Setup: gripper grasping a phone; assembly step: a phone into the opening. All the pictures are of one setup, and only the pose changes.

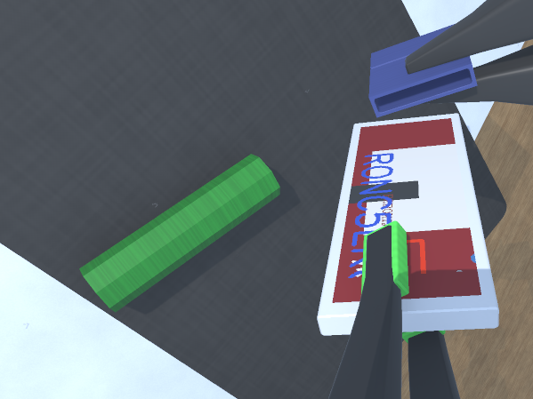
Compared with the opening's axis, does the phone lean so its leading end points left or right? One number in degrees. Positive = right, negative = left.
1

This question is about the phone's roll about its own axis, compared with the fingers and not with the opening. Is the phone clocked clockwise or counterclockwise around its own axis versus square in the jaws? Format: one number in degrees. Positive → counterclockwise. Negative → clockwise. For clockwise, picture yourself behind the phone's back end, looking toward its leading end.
-27

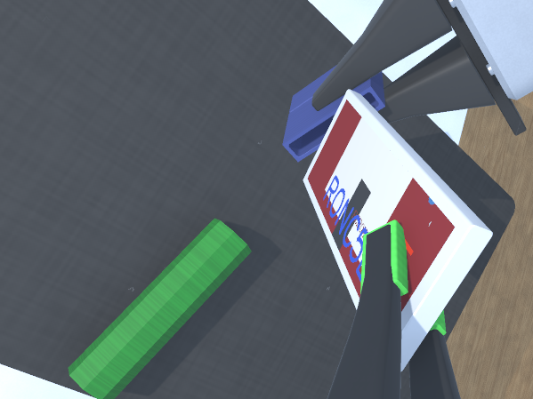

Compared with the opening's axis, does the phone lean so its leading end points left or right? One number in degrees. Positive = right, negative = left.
-14

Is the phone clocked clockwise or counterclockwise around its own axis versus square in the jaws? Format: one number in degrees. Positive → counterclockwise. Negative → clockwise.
26

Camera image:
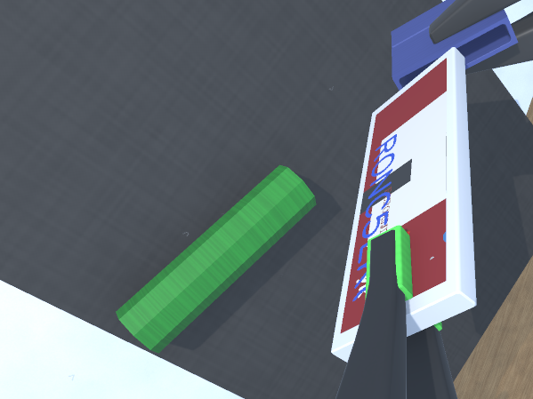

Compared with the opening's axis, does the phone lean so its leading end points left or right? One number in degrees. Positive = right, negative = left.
5

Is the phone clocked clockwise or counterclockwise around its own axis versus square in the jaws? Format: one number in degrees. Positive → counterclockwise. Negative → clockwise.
11

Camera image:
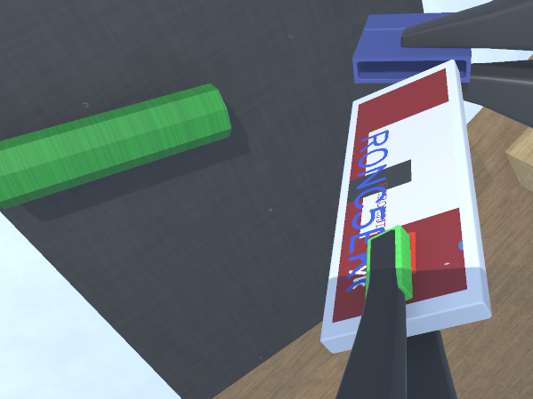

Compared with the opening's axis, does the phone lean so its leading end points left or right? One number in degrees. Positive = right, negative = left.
-5

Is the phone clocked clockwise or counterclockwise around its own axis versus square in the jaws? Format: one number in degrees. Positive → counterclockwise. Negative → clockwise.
-8

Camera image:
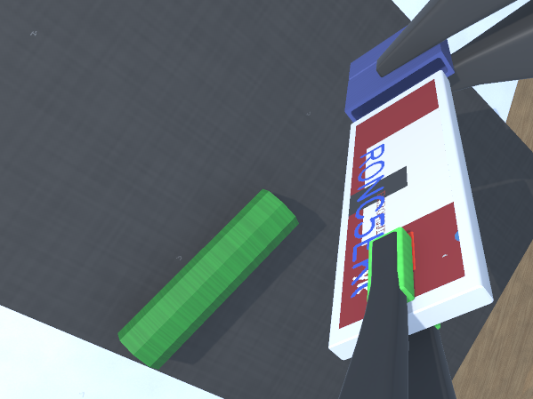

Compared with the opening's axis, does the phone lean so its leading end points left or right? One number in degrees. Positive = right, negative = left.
0

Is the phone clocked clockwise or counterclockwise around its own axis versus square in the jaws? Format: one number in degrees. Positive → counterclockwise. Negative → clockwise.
0

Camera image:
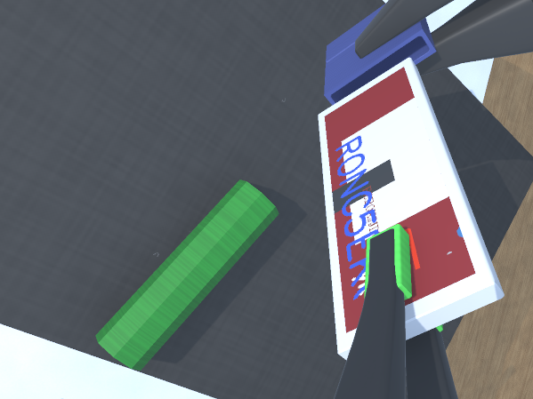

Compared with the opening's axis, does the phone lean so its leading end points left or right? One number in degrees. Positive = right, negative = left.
-4

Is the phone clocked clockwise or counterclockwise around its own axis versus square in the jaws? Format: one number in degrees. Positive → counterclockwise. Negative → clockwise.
-2

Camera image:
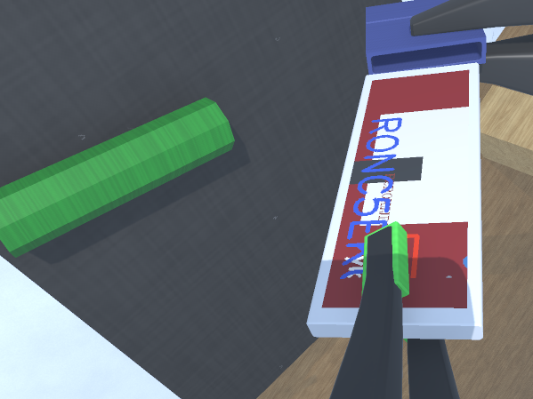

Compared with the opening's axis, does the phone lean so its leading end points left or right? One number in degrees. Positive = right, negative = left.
9

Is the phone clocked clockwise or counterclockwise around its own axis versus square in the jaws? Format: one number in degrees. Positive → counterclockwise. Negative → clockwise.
-24

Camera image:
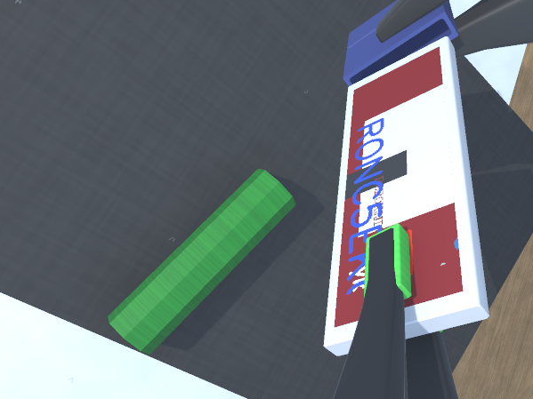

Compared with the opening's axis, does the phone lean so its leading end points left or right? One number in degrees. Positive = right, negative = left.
1

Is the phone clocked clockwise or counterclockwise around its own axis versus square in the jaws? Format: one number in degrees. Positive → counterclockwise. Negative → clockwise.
-3
